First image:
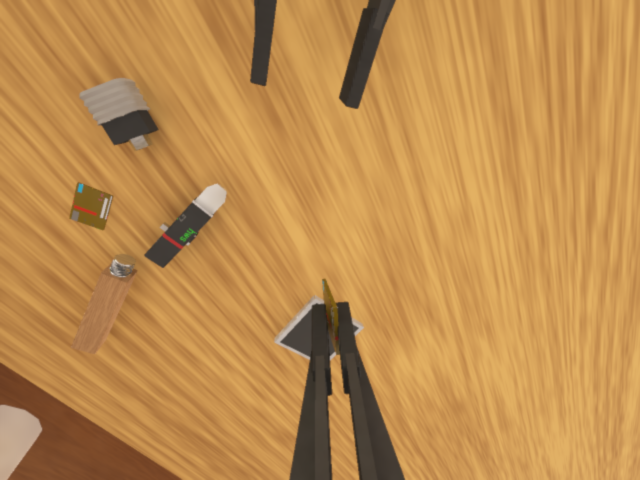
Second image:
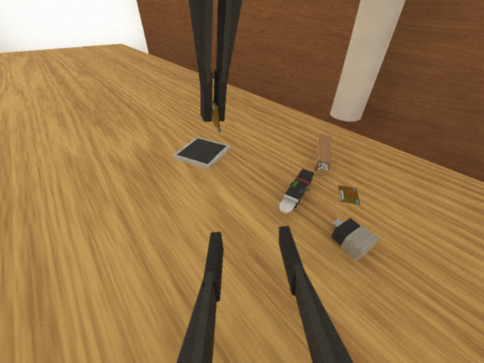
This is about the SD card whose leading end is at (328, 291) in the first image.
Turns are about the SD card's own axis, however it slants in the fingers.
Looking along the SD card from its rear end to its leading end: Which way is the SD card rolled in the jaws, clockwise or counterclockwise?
Clockwise
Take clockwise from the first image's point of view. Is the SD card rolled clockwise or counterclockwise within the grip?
Counterclockwise
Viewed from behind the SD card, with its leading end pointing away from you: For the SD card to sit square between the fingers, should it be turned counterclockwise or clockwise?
Counterclockwise
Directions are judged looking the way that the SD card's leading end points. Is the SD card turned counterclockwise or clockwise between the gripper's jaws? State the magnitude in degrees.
Clockwise, 11 degrees
